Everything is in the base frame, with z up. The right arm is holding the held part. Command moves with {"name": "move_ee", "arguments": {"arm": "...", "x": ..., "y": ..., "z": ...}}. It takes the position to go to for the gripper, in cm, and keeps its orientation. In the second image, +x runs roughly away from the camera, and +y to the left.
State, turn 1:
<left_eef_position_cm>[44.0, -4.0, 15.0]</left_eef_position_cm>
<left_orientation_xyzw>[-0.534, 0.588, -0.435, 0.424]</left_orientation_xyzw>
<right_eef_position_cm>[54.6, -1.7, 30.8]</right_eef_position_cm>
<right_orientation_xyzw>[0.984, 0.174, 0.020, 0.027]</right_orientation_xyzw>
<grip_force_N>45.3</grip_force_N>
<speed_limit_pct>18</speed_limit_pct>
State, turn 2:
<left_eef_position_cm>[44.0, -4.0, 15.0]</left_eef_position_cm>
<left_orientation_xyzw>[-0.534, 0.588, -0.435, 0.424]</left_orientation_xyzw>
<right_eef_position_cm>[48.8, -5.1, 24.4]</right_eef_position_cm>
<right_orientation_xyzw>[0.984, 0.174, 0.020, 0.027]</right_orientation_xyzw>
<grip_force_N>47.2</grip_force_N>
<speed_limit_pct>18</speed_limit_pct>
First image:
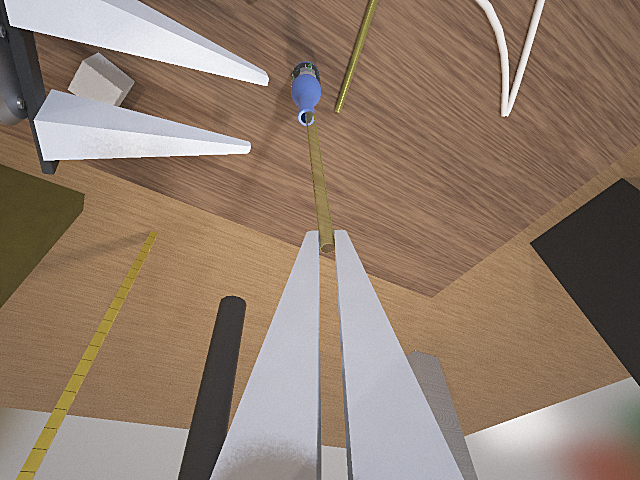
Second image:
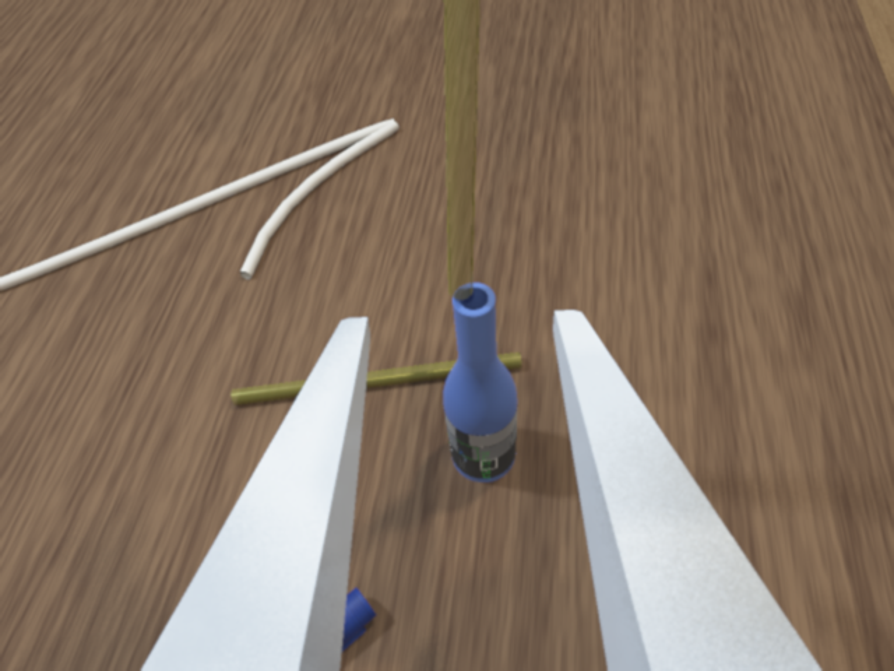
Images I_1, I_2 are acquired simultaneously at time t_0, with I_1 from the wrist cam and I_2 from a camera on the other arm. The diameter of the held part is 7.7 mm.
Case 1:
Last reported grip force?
47.2 N
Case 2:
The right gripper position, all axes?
[48.8, -5.1, 24.4]
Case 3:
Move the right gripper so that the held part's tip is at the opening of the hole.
{"name": "move_ee", "arguments": {"arm": "right", "x": 48.6, "y": -5.5, "z": 24.2}}
